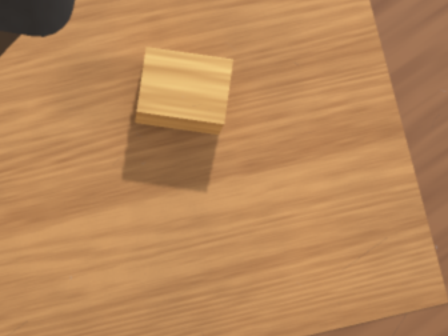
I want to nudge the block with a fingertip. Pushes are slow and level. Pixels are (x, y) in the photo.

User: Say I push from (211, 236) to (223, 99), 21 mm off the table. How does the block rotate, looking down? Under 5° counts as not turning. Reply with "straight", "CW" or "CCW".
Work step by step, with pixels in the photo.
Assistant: In the photo, it goes mostly up.
The center of mass is at (183, 91). Projected to the push's height, it's at (184, 87).
The push's line passes right of the center of mass.
Pushing up, right of the center of mass, turns it counterclockwise.
Answer: CCW
